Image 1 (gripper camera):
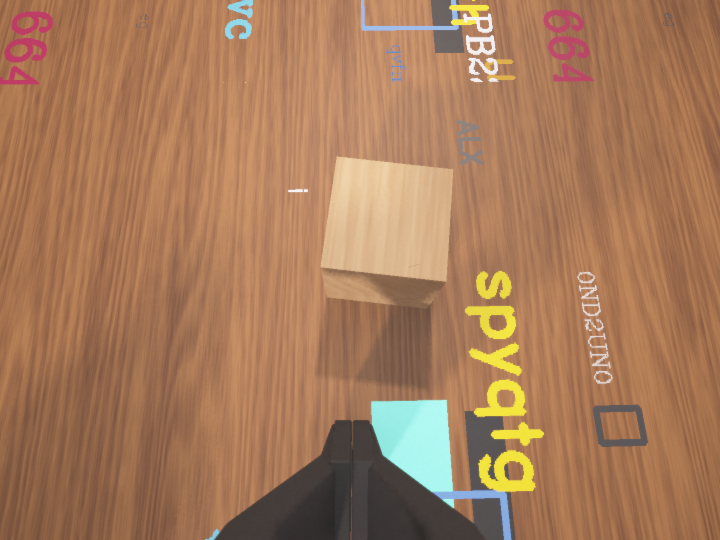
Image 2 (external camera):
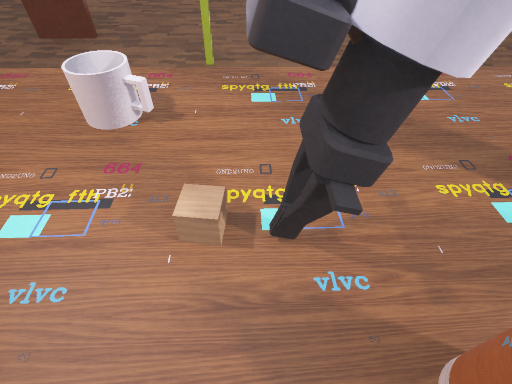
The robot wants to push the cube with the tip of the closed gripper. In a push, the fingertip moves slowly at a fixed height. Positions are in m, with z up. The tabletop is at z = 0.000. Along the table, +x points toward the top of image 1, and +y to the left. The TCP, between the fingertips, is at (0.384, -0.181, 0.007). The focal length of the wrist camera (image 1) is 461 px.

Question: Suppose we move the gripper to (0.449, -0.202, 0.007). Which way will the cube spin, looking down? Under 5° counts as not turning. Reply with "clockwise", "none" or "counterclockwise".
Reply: counterclockwise

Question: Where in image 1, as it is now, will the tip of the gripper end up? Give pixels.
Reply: (407, 277)

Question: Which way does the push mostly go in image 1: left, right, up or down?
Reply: up
